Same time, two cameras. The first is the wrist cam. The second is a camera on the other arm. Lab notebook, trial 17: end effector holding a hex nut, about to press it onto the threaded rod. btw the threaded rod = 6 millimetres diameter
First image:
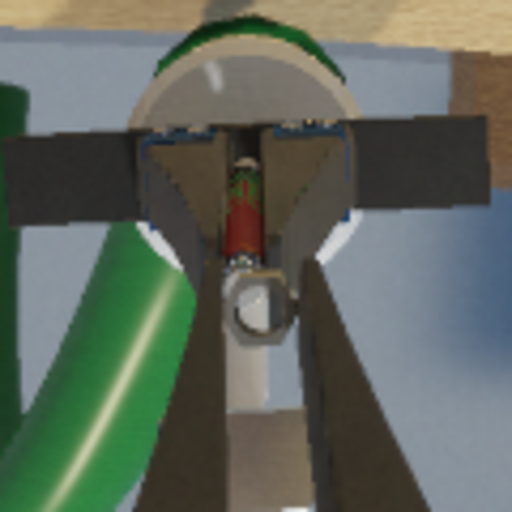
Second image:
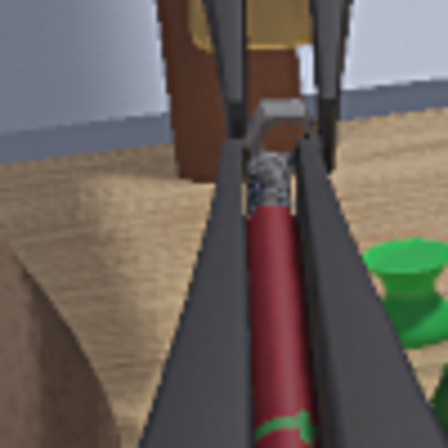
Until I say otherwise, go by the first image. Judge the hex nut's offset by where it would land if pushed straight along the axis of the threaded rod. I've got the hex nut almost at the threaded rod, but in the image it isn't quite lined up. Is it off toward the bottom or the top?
bottom
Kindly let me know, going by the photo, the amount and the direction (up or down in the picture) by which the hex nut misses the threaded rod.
Down, 1.3 mm
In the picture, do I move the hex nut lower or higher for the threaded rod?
Move it higher in the picture.
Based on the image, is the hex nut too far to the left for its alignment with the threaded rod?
No
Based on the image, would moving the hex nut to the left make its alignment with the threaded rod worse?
No
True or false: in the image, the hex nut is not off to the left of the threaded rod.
True
